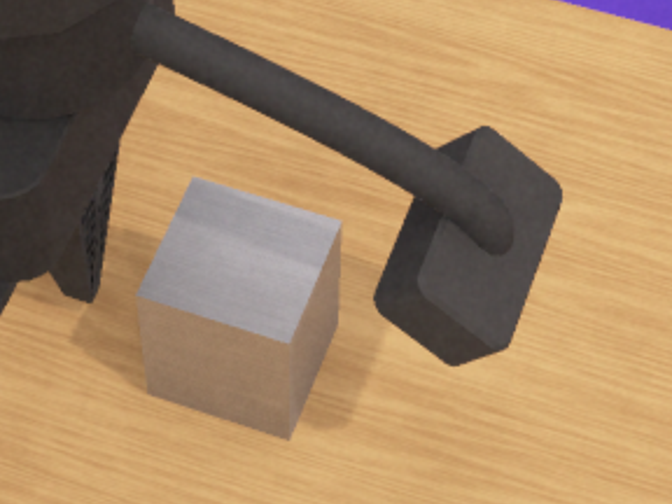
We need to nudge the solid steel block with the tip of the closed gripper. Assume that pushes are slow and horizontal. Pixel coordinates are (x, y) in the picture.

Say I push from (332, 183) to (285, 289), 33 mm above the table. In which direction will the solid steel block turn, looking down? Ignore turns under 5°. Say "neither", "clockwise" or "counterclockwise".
clockwise
